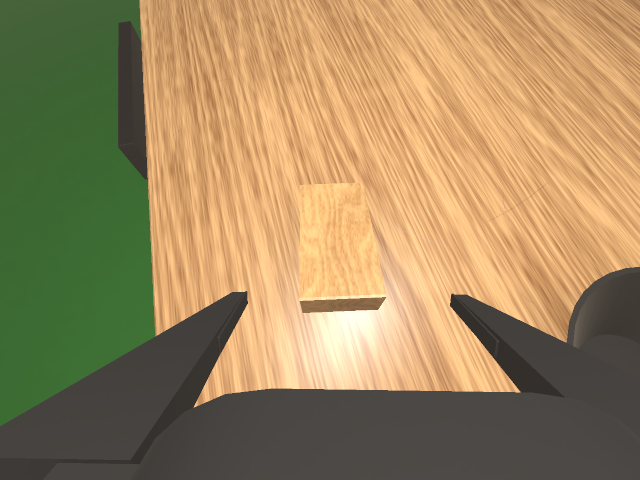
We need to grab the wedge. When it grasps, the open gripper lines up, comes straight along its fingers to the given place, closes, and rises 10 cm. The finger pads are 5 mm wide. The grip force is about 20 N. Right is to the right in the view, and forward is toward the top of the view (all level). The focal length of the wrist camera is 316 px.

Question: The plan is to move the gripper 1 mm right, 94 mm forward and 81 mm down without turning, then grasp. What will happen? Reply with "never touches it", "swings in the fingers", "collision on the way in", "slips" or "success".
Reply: never touches it

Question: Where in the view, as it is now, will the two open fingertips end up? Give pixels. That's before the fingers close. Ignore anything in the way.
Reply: [284, 205] and [390, 206]
